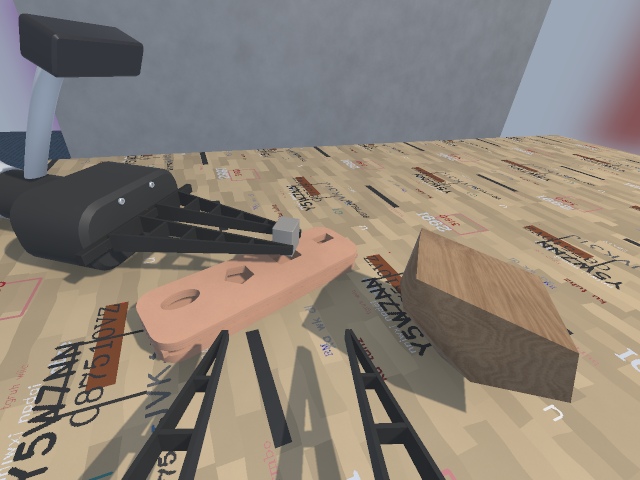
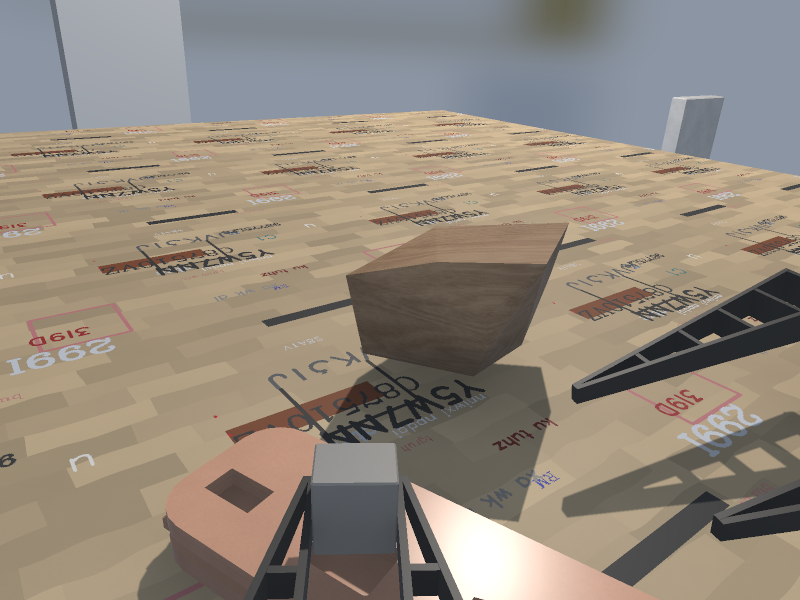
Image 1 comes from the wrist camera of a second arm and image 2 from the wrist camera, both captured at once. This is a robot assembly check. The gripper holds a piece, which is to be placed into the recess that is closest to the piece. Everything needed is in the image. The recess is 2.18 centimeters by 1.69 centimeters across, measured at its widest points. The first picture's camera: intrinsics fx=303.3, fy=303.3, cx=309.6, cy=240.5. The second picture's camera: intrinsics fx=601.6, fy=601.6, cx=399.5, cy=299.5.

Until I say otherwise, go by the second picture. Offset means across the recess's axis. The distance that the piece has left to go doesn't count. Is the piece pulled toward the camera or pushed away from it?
pushed

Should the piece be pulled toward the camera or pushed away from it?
pulled

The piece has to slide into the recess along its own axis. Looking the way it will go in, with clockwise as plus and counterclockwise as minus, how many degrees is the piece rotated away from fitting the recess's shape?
-36°

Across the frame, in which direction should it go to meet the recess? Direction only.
left

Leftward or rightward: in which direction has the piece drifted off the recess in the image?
Rightward
